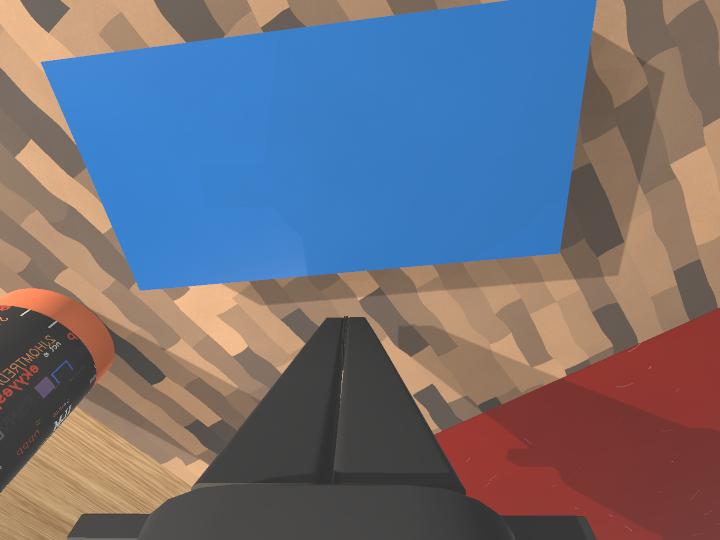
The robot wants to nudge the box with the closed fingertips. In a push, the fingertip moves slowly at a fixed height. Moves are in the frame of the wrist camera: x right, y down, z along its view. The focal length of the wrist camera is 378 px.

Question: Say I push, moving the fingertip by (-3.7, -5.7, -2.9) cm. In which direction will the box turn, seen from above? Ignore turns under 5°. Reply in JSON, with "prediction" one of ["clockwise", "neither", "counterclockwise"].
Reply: {"prediction": "clockwise"}
